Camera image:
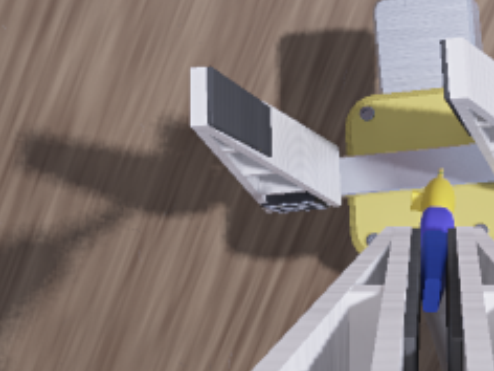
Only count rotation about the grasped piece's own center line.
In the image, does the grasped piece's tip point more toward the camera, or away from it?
away
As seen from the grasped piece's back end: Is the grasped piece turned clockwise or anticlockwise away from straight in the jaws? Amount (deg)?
5.0° clockwise
